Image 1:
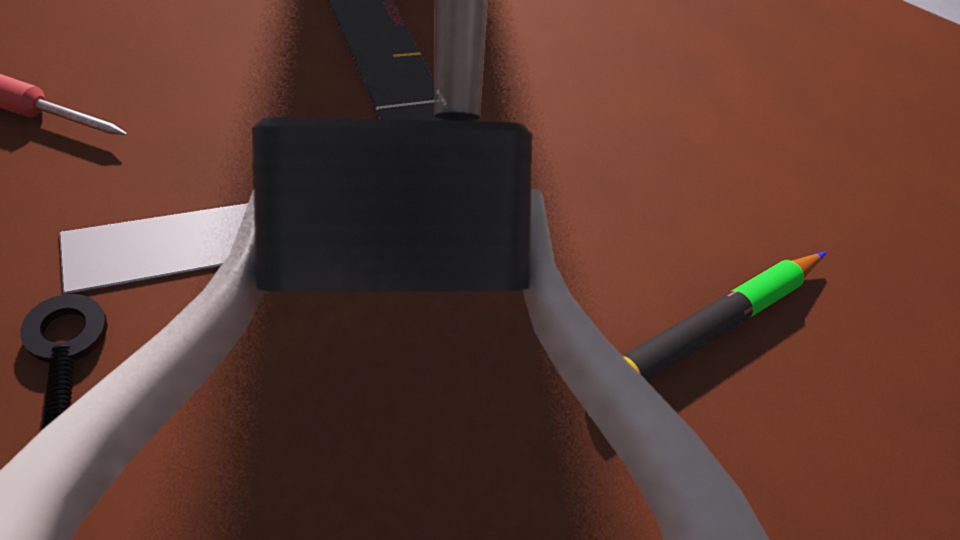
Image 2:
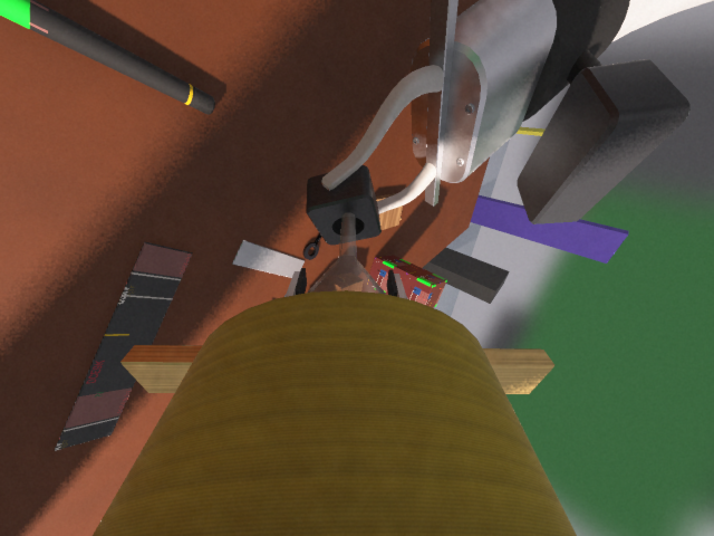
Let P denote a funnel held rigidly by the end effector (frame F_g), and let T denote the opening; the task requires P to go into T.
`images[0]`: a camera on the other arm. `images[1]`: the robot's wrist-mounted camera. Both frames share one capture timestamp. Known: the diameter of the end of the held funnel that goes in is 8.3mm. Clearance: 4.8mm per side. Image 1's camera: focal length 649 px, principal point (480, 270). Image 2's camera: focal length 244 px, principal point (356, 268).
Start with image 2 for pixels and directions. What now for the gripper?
Swing the funnel's rear end 4 degrees right, pivoting on its tip. Move the funnel 11.3 mm to the far side. Then slide it straight in.
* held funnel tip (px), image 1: (457, 116)
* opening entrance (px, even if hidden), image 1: (383, 132)
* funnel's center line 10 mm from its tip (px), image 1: (459, 47)
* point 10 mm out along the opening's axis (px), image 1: (383, 63)
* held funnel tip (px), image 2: (348, 216)
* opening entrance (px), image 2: (348, 227)
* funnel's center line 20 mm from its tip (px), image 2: (347, 250)
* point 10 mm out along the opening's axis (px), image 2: (349, 242)
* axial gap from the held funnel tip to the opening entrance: 2.1 mm
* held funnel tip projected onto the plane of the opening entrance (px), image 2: (348, 213)
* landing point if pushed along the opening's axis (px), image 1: (457, 131)

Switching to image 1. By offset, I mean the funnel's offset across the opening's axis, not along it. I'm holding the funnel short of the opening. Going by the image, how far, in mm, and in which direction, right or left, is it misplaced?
10.9 mm, right

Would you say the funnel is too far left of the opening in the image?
No
